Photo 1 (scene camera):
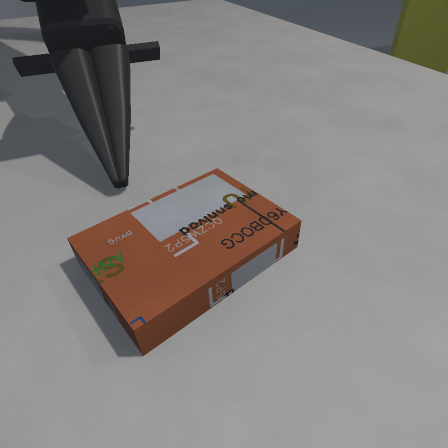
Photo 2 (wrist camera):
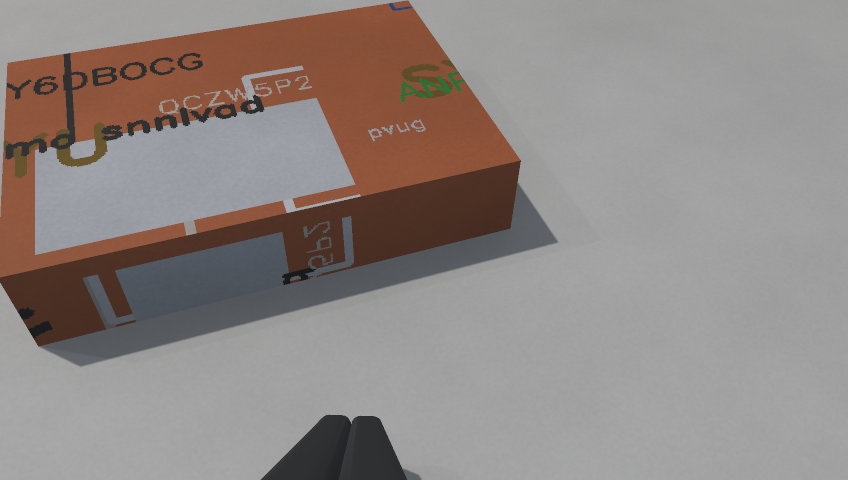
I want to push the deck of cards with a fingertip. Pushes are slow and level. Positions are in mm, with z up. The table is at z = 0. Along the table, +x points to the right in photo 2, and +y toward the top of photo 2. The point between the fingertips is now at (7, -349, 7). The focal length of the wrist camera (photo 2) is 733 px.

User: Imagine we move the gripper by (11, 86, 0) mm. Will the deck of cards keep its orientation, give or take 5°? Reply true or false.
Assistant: false

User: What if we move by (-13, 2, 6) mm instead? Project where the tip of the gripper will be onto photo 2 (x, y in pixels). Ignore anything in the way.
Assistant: (265, 416)
